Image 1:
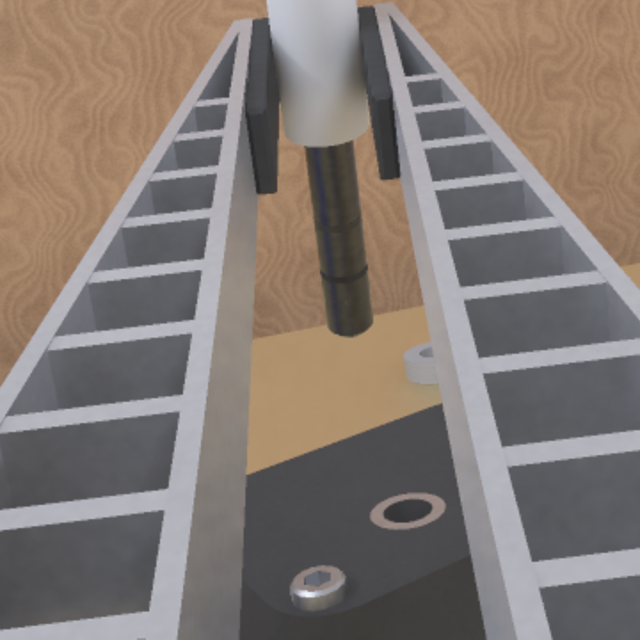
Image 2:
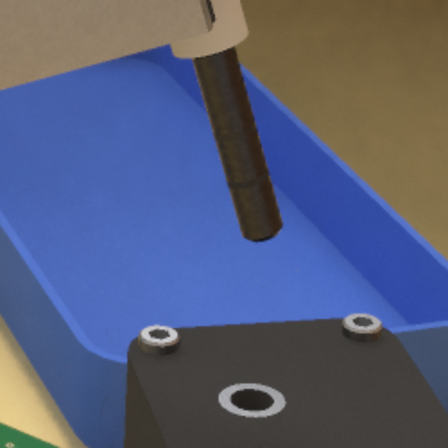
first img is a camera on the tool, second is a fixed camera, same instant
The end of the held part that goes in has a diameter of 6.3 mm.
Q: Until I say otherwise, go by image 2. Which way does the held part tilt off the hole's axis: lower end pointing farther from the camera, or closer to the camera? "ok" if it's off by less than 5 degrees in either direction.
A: ok

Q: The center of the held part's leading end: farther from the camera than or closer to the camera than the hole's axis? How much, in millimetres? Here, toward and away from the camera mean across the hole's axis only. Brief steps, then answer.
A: Image 2: lower end at (264, 235), hole at (251, 400)
Image 1: lower end at (350, 327), hole at (407, 510)
Let g be the gap along the axis, d the offset away from image 2's camera, and s the offset to the right in image 2
s ≈ -0.2 mm
In image 2 it looks 24.5 mm out along the axis: 0.87 g + 0.5 d = 24.5
In image 1 it looks -4.0 mm across the axis (right is positive): -0.98 d - 0.19 s = -4.0
Solving: g = 25.8 mm, d = 4.1 mm
Final answer: farther, 4.1 mm

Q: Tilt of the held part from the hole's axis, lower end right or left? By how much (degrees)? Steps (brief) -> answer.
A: Lower end at (264, 235)
20 mm back along its center line: (229, 109)
If it were straight, that would be at (274, 107)
The difference has a component of 45.4 px left
At about 6.99 px/mm, that's 45.4 / 6.99 = 6.5 mm
Its back end leans asin(6.5 / 20) = 19° that way, so its lower end points right
Final answer: right, 19 degrees
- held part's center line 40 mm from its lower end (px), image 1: (318, 54)
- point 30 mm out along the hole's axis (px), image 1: (375, 290)
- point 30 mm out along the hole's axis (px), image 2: (266, 221)
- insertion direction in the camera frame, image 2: [-0.07, 0.83, 0.56]
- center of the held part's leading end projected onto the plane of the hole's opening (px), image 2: (251, 386)
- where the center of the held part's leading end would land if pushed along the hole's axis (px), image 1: (378, 519)

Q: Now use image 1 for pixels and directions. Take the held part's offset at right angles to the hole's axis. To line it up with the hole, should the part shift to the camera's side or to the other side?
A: the other side

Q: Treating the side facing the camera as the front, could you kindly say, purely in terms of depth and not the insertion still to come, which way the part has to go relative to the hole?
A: Toward the back

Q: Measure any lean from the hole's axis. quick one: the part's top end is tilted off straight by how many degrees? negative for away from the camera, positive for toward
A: +19°
